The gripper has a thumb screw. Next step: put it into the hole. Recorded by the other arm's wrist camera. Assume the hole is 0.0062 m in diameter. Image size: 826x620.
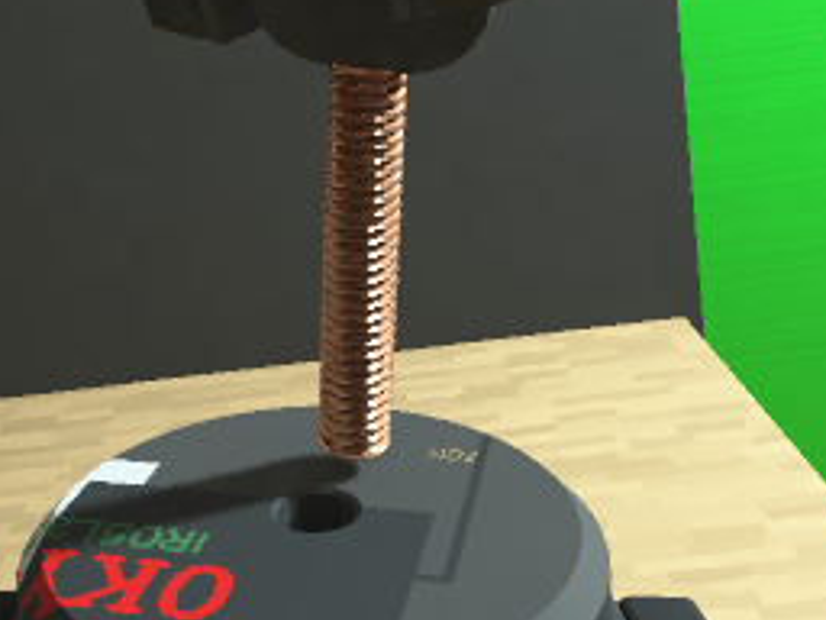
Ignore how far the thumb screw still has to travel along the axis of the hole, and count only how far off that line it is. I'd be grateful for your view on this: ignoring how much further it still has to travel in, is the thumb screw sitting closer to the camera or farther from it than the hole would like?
farther

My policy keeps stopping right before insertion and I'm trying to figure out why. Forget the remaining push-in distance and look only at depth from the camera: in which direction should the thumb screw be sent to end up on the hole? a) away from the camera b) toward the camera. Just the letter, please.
b

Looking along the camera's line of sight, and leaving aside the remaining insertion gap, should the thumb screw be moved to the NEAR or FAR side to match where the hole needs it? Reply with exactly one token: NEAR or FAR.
NEAR

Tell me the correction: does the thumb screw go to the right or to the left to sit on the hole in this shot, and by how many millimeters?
To the left, 3 millimeters

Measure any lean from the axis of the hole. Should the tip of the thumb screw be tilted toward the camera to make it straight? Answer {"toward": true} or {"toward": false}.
{"toward": true}

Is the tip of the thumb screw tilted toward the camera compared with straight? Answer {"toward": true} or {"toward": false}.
{"toward": false}

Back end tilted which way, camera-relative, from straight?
Toward the camera.

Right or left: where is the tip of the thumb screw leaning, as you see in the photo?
left
